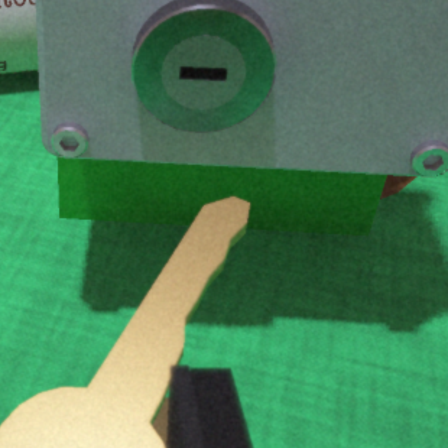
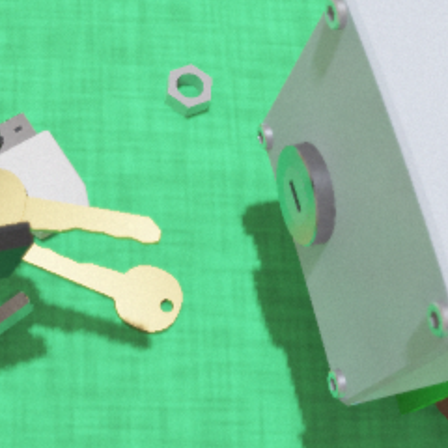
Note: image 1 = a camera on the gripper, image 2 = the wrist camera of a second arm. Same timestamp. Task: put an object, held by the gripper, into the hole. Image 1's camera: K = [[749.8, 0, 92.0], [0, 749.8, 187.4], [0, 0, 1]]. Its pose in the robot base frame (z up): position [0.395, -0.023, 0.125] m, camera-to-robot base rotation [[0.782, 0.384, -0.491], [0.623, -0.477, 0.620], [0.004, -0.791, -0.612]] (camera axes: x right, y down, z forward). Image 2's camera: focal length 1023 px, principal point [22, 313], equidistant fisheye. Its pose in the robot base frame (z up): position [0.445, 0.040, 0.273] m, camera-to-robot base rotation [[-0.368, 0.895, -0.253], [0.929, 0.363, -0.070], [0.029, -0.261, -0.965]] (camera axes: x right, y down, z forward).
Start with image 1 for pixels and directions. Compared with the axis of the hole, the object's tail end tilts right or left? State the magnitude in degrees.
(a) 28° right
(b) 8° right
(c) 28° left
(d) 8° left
c
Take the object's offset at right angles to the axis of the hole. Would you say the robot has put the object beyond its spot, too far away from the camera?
Yes
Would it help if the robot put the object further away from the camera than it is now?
No
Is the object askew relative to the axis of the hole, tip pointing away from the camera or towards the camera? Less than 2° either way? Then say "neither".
towards
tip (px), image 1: [240, 205]
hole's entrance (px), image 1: [203, 73]
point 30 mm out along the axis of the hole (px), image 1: [210, 187]
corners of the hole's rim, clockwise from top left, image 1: [179, 66], [227, 68], [226, 81], [178, 79]
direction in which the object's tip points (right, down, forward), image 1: [0.52, -0.68, 0.53]
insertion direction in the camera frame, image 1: [0.08, -0.61, 0.79]
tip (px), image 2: [159, 237]
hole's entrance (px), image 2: [295, 196]
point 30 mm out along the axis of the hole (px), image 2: [169, 219]
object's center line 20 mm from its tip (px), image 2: [71, 221]
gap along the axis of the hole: 33.1 mm
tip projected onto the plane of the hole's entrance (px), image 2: [299, 211]
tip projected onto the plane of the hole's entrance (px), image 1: [226, 75]
